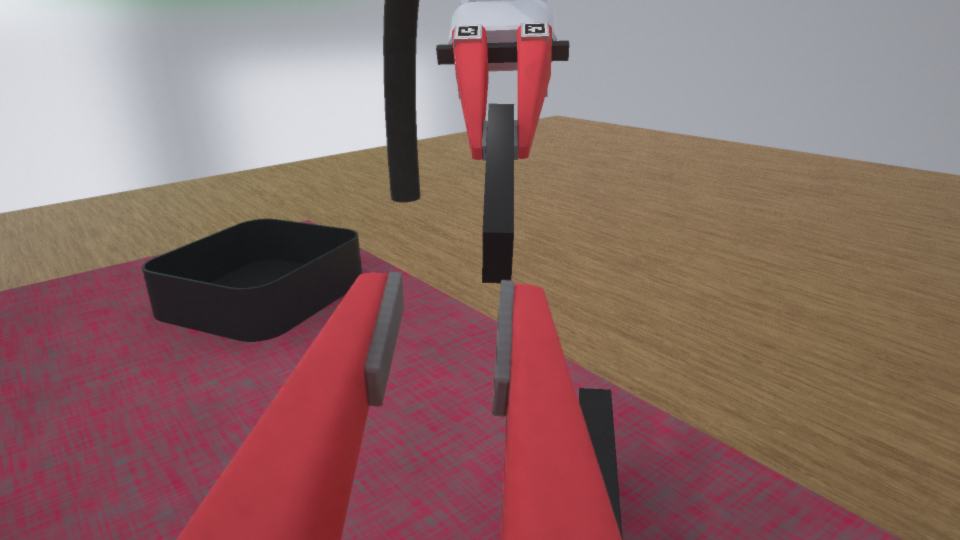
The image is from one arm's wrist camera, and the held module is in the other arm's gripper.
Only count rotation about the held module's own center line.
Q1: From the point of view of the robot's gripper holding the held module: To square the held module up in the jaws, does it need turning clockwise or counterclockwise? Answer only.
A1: Clockwise

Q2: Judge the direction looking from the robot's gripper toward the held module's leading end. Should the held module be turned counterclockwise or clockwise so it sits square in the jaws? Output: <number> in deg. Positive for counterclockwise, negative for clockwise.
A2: -3
